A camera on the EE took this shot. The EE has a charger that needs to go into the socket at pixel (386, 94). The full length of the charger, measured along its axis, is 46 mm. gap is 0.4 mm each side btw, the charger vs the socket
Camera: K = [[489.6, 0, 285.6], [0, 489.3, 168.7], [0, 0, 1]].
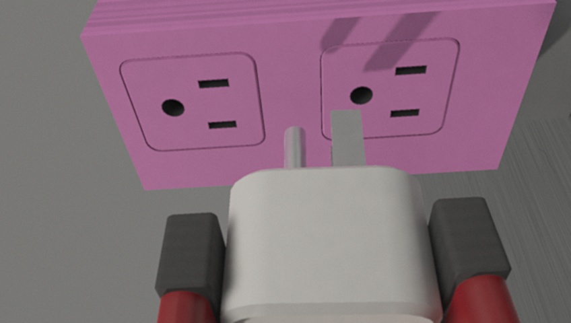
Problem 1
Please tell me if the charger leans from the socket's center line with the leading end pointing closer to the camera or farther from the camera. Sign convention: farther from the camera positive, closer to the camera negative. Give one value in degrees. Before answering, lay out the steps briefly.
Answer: If it were straight, the charger would be seen about 42° from end-on
It's seen about 51° from end-on
Its rear end leans 51 - 42 = 9° farther from the camera, so its leading end points closer to the camera
So: -9
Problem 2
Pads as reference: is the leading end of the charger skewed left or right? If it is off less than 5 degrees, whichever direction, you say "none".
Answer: none
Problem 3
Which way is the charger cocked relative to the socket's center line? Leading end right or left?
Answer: Right
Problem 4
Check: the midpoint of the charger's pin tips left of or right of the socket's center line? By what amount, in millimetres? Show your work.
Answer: Leading end at (321, 130), socket at (386, 94)
Gap along the axis ≈ 10.9 mm
Pushed straight in, it lands at (318, 100)
Its miss has a component of 67.9 px left
Scale that way ≈ 4.23 px/mm
Offset = 67.9 / 4.23 = 16.1 mm
So: 16.1 mm left
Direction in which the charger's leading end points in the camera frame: [0.01, -0.83, 0.56]
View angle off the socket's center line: 39 degrees
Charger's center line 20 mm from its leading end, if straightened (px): (328, 198)
